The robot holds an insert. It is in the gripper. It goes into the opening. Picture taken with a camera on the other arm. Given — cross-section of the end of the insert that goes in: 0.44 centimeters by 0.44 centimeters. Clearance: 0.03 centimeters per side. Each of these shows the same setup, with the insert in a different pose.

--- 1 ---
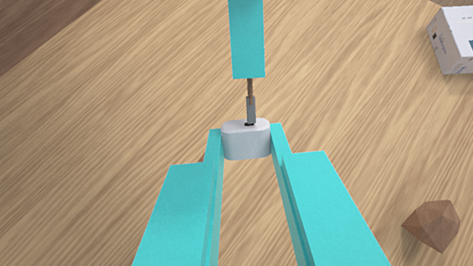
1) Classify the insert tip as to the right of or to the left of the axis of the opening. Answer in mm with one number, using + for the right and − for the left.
1.2

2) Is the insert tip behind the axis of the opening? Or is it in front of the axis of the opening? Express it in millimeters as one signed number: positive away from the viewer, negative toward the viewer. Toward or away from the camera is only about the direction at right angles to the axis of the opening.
-2.5

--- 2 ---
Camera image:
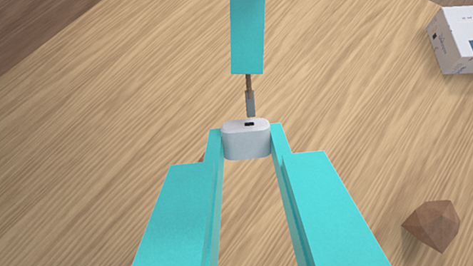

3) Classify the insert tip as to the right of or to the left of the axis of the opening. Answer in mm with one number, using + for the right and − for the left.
1.2

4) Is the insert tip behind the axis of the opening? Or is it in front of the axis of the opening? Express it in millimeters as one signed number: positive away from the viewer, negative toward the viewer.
-0.2

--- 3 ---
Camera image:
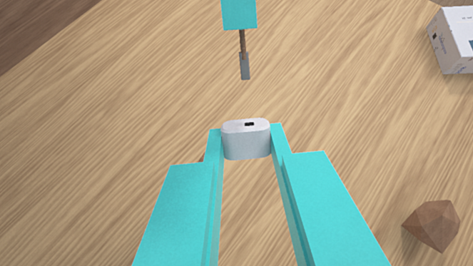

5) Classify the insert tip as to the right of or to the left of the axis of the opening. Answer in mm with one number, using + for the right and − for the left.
0.0

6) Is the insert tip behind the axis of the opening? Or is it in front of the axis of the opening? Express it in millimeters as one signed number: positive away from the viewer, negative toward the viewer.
0.0

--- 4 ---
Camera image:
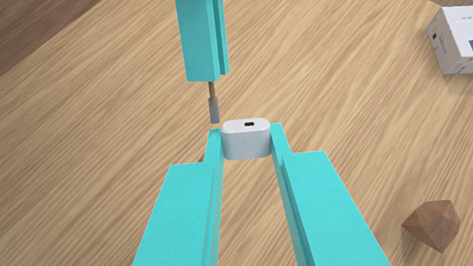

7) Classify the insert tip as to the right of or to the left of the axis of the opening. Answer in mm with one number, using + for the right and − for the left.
-16.7

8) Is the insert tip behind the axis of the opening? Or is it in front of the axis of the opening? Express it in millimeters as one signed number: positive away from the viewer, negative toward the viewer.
4.7
